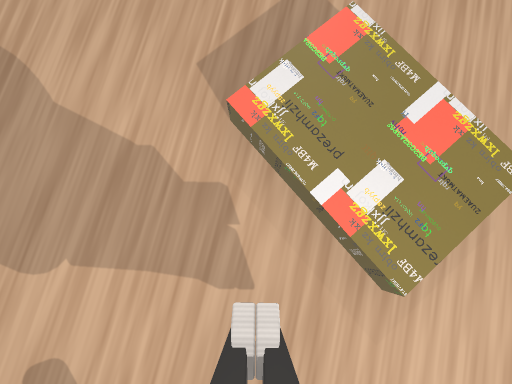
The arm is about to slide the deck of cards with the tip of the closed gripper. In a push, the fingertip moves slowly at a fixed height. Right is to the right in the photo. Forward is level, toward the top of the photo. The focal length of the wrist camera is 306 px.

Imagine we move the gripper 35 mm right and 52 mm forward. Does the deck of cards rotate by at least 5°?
No.

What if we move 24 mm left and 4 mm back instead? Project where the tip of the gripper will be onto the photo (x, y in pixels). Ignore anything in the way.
(188, 325)
